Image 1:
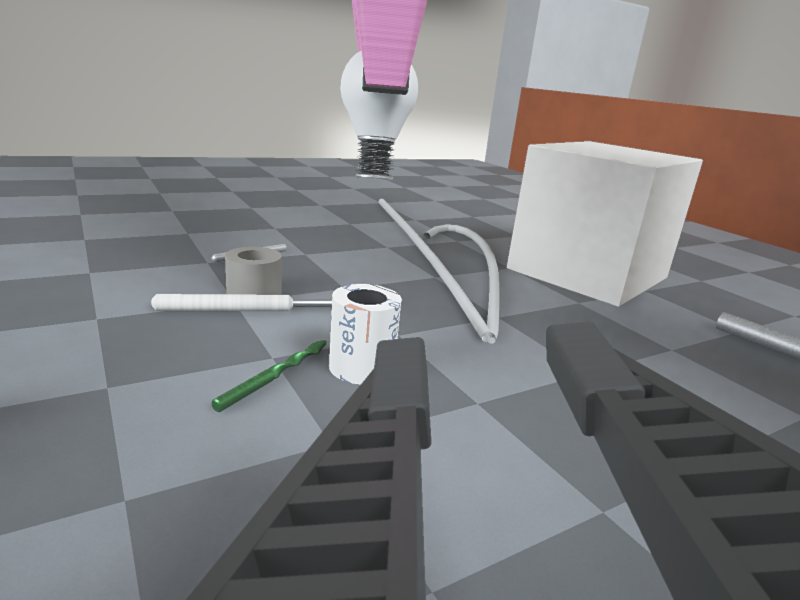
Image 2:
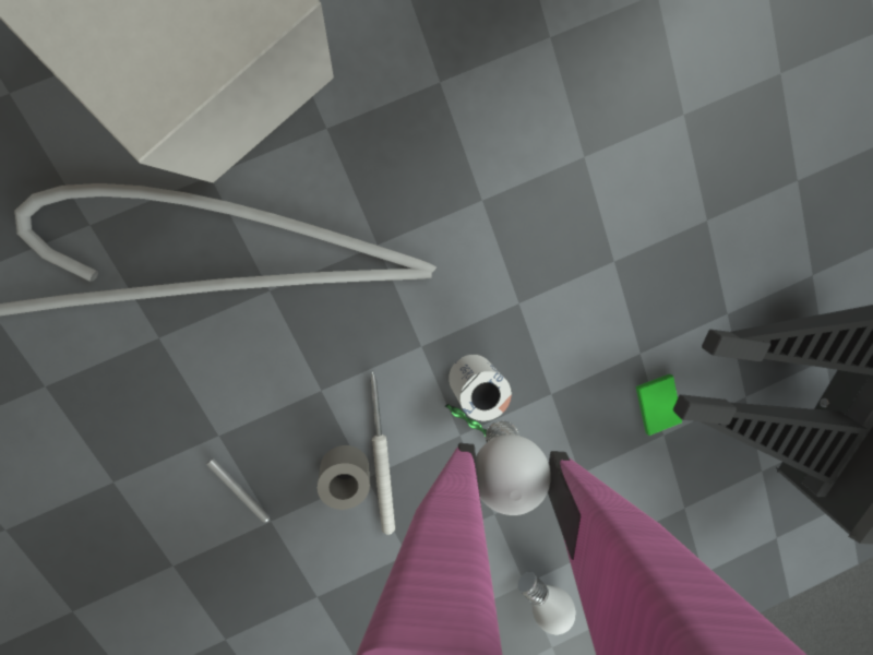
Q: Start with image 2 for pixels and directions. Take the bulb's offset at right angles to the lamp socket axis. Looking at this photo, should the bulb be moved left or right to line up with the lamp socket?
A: It should be moved right.
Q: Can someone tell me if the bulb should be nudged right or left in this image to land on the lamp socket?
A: It should be nudged right.
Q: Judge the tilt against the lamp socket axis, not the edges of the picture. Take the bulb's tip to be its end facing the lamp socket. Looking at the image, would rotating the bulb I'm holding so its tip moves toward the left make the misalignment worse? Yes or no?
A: No
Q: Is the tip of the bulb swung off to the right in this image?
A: Yes.
